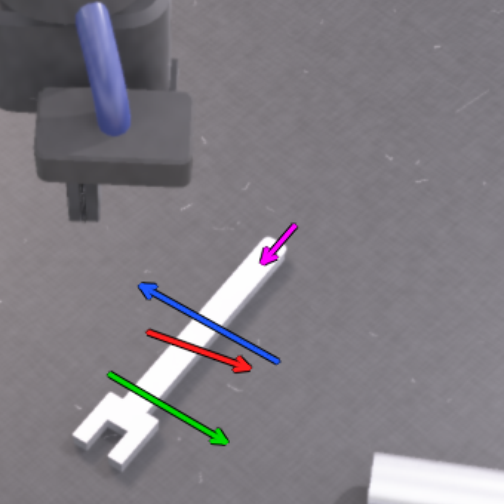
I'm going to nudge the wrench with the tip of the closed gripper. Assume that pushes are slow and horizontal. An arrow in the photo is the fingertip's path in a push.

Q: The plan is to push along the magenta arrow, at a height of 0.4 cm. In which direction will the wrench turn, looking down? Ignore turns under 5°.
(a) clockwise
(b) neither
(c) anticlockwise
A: b
